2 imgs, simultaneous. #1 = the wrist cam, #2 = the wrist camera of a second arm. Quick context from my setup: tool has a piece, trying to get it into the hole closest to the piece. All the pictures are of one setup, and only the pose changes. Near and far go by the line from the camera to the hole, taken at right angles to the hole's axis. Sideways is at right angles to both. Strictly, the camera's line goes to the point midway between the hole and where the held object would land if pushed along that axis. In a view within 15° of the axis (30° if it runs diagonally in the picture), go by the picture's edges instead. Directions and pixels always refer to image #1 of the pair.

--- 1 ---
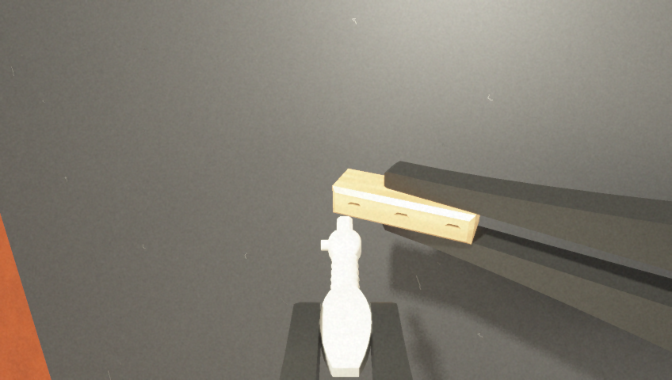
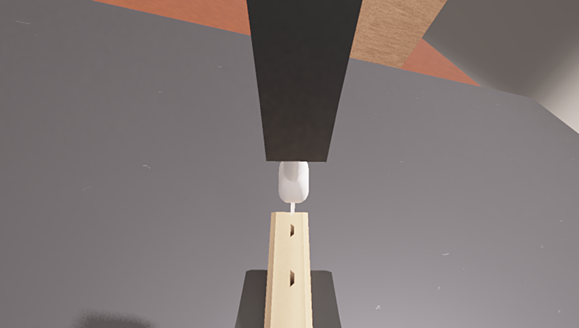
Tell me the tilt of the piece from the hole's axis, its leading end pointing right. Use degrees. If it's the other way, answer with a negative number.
-20
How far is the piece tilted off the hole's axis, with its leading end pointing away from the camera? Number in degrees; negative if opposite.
13
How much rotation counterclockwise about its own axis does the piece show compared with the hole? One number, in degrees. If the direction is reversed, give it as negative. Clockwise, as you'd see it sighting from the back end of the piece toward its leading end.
0
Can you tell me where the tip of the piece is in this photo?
(344, 217)
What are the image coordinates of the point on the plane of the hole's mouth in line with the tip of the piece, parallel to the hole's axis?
(354, 204)

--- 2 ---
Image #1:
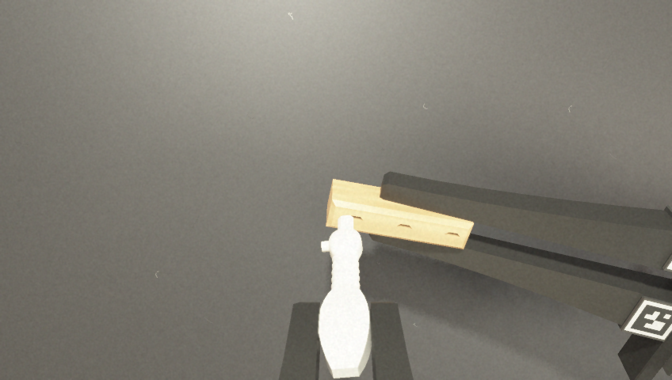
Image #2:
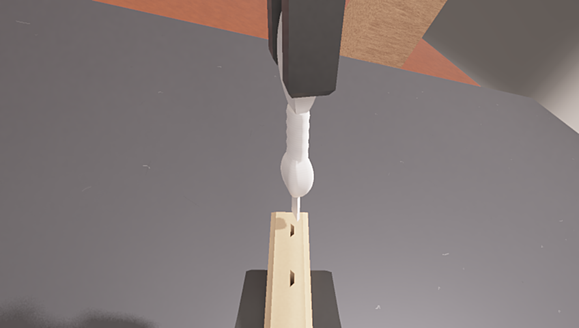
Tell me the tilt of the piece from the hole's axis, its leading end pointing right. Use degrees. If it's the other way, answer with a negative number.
0
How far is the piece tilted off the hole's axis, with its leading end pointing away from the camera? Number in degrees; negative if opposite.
0
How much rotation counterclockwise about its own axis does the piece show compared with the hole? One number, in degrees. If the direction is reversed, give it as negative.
19
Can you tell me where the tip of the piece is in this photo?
(345, 216)
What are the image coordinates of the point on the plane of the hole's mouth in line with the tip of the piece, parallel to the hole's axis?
(345, 213)
